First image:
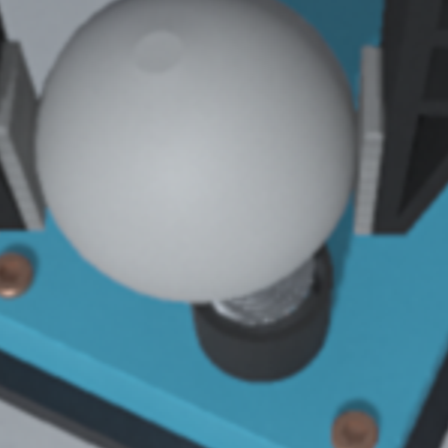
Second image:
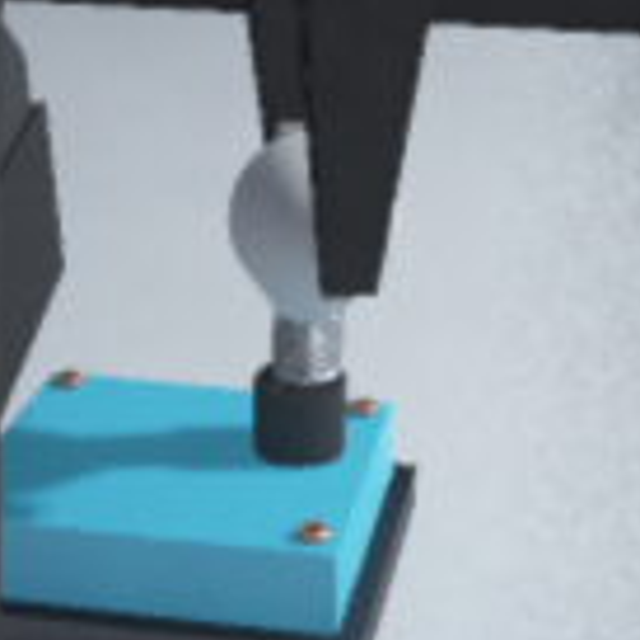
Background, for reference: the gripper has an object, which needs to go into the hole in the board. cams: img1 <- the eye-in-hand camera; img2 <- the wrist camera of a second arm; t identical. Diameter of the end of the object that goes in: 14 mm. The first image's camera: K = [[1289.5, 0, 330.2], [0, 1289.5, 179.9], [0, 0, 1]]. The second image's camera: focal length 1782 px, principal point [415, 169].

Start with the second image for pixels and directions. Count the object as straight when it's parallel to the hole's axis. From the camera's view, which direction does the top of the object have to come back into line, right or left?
Left
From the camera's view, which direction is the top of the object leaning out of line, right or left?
Right
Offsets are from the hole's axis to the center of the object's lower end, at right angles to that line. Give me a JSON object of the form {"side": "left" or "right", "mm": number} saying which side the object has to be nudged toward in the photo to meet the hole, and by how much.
{"side": "left", "mm": 1}
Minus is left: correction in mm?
-1 mm
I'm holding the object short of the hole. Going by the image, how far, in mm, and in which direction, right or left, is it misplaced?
1 mm, right
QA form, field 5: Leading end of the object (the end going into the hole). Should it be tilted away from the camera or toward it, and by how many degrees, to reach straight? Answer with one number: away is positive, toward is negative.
-9°
